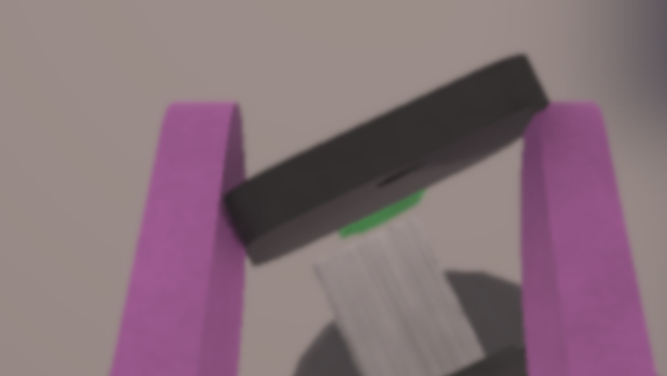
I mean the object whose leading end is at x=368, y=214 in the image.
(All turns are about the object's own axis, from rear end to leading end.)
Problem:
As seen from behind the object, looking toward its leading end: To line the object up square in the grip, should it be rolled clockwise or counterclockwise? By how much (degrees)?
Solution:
25.5 degrees clockwise

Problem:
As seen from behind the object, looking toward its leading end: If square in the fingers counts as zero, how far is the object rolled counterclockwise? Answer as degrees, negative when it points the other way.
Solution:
25.5

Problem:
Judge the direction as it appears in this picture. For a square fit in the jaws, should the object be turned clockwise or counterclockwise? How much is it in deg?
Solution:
25.5 degrees clockwise

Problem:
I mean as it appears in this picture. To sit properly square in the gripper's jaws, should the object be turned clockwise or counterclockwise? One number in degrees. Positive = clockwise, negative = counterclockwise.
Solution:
25.5
